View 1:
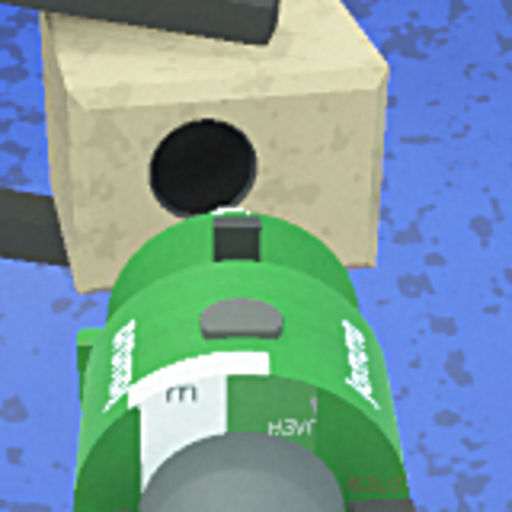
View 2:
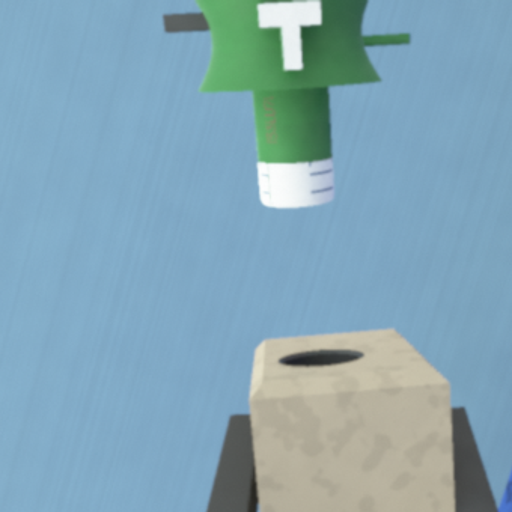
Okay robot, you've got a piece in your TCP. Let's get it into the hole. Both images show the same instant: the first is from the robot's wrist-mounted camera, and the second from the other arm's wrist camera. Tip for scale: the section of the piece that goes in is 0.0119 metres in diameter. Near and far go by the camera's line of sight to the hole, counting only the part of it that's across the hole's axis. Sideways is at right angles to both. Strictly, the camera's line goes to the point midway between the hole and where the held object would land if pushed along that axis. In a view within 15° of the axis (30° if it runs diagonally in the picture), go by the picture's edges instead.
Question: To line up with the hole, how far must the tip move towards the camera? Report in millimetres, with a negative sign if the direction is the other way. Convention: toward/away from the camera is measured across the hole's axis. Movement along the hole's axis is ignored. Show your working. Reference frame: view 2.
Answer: View 2: tip at x=298, y=200, hole at x=321, y=357
View 1: tip at x=229, y=251, hole at x=203, y=170
Let g be the gap along the axis, d the offset away from view 2's camera, and s the offset to the right in view 2
s ≈ -1.8 mm
In view 2 it looks 25.7 mm out along the axis: 0.98 g + 0.19 d = 25.7
In view 1 it looks -0.9 mm across the axis (right is positive): 0.92 d - 0.4 s = -0.9
Solving: g = 26.6 mm, d = -1.8 mm
Final answer: -1.8

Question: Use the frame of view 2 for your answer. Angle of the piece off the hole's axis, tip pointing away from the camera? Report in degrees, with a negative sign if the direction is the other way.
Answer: 10

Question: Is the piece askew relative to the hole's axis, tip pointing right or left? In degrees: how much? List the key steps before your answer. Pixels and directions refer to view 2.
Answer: Tip at x=298, y=200
20 mm back along its center line: x=289, y=67
If it were straight, that would be at x=287, y=69
The difference has a component of 1.6 px right
At about 6.48 px/mm, that's 1.6 / 6.48 = 0.2 mm
Its rear end leans asin(0.2 / 20) = 1° that way, so its tip points left
Final answer: 1 deg left

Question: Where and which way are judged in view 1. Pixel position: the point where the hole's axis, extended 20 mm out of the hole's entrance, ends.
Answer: x=232, y=239

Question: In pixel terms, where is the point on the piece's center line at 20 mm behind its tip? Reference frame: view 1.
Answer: x=233, y=337

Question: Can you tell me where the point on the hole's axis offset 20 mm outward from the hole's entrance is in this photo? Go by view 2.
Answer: x=312, y=239

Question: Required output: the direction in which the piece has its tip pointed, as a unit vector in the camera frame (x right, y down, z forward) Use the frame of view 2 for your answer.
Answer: [0.05, 0.92, 0.38]

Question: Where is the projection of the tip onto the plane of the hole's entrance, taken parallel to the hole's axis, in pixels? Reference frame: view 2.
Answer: x=310, y=360

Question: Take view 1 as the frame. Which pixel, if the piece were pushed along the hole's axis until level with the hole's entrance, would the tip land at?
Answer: x=190, y=159

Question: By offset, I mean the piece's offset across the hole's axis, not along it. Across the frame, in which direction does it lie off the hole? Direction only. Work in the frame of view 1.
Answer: left

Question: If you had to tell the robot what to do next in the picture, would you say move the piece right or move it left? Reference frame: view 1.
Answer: I'd say move it right.

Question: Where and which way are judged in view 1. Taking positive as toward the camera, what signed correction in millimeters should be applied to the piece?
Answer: -2.3 mm
